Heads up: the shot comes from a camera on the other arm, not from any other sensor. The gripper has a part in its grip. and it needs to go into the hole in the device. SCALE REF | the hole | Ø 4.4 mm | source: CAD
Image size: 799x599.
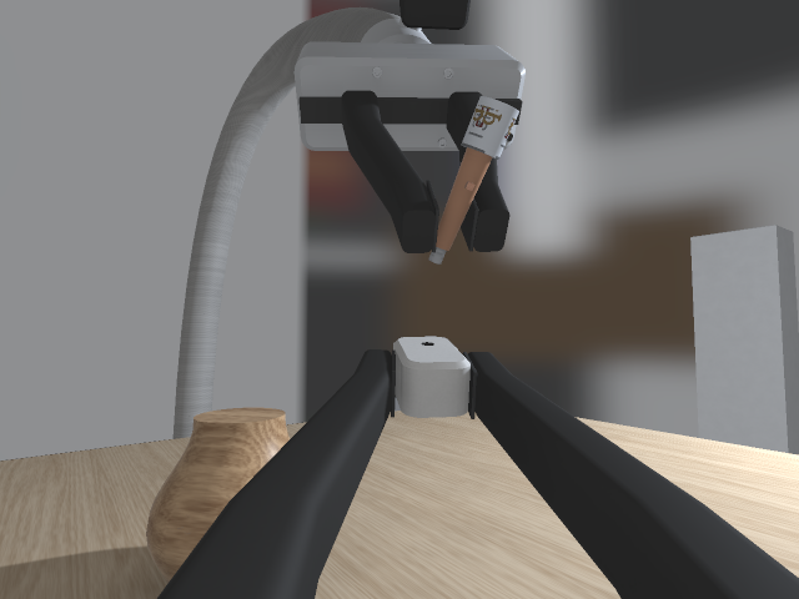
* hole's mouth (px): (427, 343)
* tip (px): (434, 261)
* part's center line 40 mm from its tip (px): (488, 132)
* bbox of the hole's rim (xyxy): [421, 342, 434, 345]
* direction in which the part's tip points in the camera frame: [-0.35, 0.89, 0.30]
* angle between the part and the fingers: 73.9°
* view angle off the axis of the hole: 74.5°
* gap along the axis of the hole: 27 mm
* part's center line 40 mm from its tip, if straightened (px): (440, 125)
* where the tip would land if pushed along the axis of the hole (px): (431, 346)
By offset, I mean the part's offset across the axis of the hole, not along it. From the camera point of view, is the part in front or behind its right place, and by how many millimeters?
In front, 3 mm
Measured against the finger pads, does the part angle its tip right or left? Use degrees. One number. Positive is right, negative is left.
-20.5
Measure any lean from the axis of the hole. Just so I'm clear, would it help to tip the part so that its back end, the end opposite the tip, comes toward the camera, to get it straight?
No
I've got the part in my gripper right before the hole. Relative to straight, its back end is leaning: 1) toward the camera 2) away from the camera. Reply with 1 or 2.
1
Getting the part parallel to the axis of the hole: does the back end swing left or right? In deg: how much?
left, 19.8°
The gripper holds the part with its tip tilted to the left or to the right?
The tip is tilted to the left.
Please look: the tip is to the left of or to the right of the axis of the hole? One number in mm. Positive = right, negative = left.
+1
